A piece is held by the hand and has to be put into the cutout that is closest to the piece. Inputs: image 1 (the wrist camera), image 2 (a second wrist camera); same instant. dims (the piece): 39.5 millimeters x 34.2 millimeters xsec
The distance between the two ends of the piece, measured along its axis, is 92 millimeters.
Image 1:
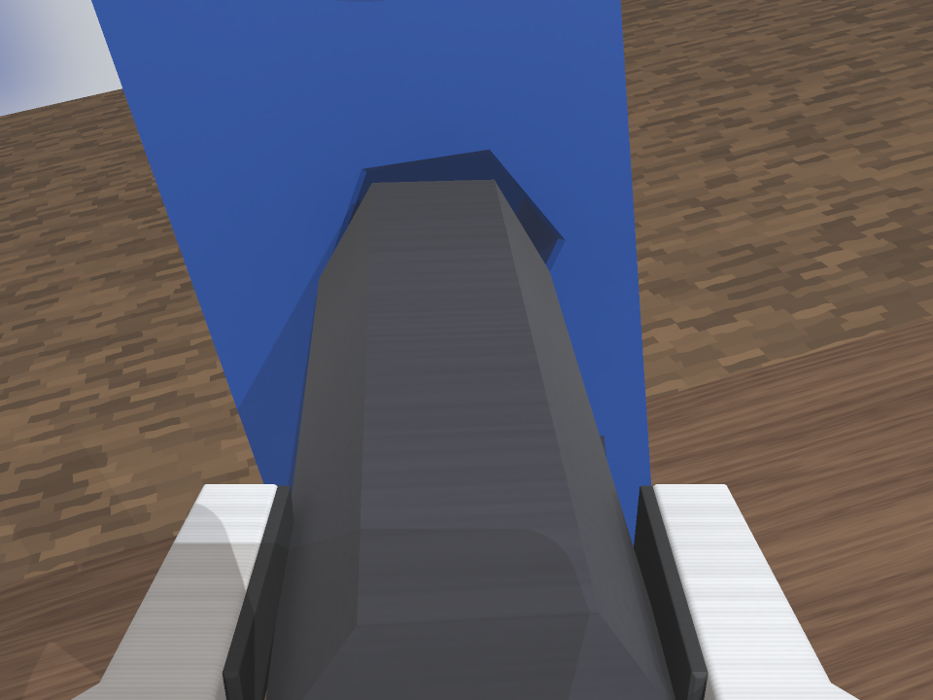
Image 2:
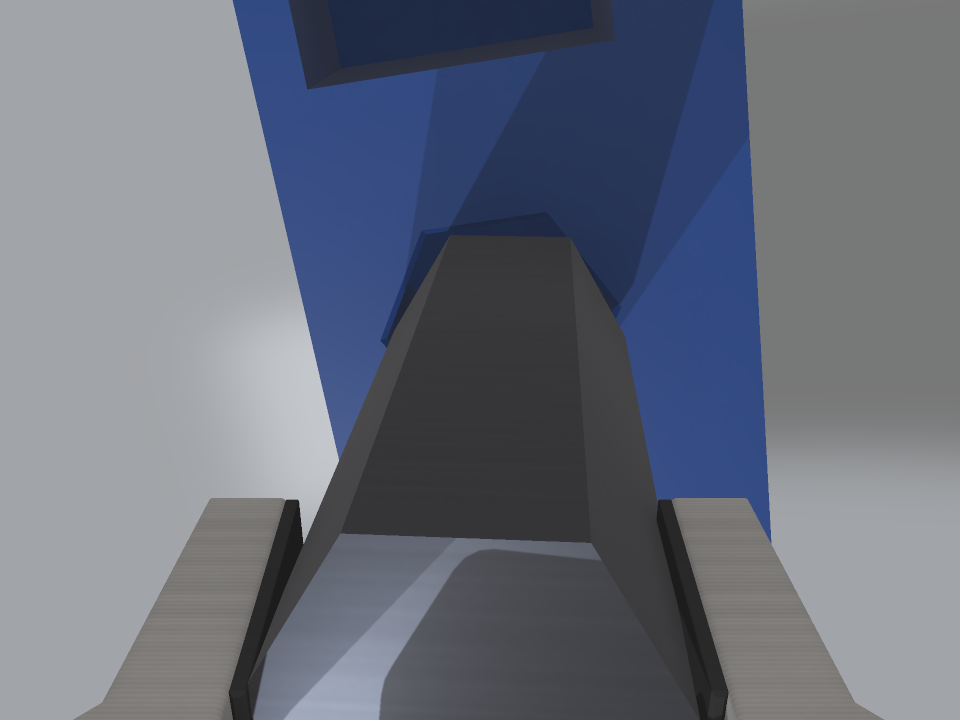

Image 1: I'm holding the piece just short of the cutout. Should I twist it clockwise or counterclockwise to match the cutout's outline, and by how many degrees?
Counterclockwise, 9 degrees.
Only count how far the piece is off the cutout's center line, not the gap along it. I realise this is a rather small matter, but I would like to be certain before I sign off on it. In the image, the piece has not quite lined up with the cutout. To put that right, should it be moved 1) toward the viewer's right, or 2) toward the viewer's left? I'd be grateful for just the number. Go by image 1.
1
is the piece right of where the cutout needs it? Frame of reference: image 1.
no
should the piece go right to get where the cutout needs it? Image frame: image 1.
yes
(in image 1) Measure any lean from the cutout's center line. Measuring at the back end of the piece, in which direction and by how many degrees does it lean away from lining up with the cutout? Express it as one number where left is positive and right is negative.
-3°
